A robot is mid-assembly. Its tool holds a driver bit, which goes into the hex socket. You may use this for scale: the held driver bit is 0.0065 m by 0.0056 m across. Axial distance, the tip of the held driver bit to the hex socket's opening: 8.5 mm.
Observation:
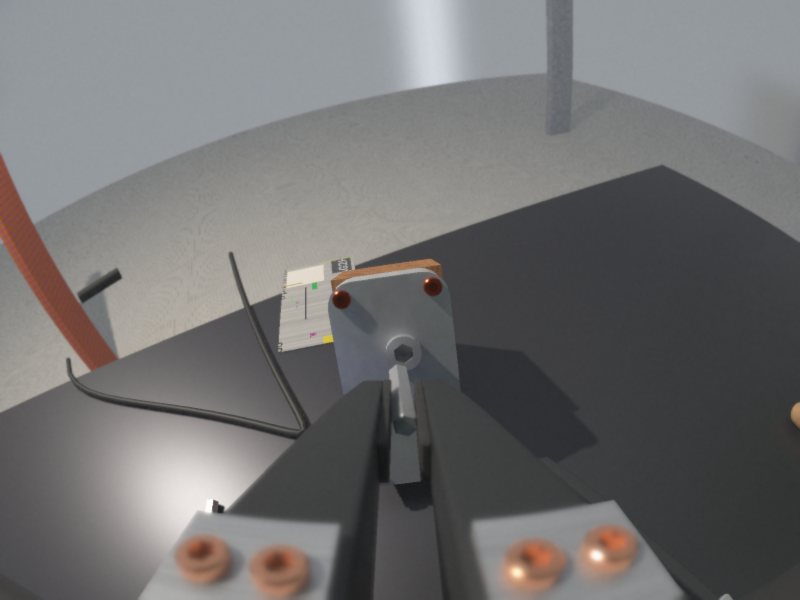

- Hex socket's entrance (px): (403, 353)
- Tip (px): (398, 372)
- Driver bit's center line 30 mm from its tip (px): (403, 412)
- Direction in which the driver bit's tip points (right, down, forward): [-0.05, -0.16, 0.99]
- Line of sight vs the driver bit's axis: 19.7°
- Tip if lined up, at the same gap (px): (404, 361)
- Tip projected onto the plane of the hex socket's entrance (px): (398, 364)

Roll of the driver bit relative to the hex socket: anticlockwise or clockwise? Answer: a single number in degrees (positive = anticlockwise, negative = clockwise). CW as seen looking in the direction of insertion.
4.1

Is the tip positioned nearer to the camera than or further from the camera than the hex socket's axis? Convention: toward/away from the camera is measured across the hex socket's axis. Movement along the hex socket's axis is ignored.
Further

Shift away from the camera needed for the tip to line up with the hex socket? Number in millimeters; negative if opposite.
-3.7

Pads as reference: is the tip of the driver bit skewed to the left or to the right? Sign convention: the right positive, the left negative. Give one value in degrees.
-2.6
